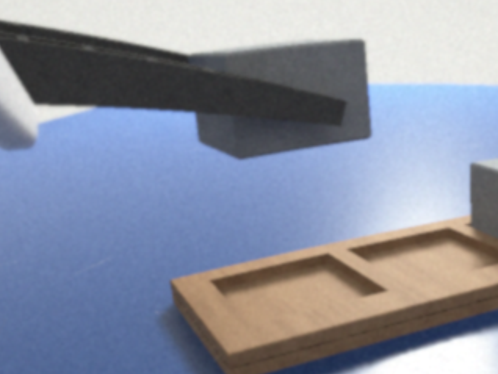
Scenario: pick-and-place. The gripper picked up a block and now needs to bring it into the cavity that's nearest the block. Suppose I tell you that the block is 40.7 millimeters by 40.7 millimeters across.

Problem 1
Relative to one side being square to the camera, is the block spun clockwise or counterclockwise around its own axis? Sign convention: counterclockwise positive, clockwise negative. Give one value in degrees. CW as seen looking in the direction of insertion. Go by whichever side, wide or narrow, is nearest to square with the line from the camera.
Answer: 20
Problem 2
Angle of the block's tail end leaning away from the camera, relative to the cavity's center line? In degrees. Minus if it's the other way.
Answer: 0
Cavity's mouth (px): [294, 284]
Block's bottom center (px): [280, 140]
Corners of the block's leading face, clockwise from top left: [202, 143], [313, 125], [367, 139], [239, 160]
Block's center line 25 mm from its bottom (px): [272, 59]
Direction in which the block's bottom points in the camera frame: [0.08, 0.89, 0.45]
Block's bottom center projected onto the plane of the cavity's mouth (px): [295, 282]
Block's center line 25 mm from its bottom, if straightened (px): [272, 59]
